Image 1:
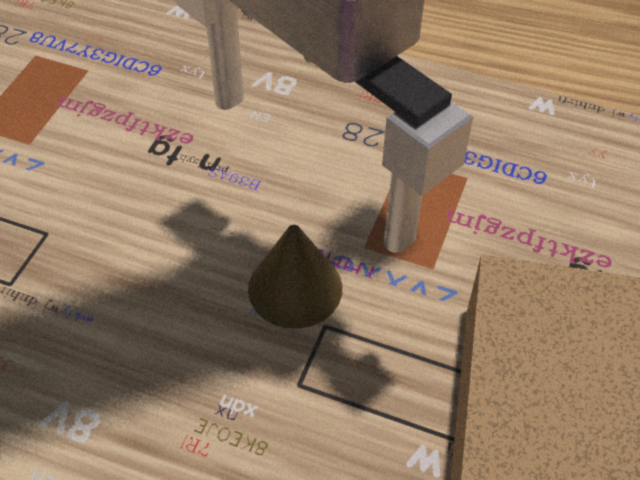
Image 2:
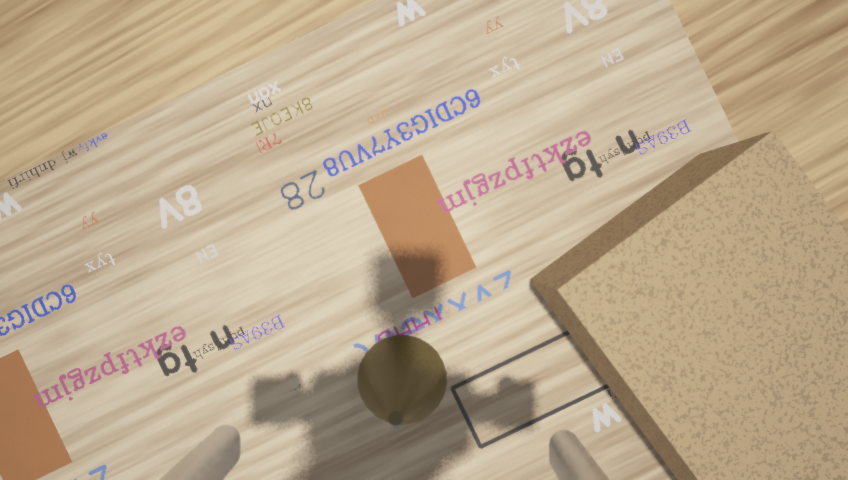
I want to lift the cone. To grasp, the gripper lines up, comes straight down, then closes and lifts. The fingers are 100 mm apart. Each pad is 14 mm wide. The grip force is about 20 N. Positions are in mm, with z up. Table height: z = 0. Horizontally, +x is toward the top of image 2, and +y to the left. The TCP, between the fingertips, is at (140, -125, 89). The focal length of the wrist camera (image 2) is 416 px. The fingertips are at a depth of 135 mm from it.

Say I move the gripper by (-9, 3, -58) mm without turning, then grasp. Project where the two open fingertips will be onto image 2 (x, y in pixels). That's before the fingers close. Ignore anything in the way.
(290, 402) and (506, 406)

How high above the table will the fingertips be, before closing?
31 mm

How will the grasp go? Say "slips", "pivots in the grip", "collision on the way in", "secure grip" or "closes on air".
secure grip
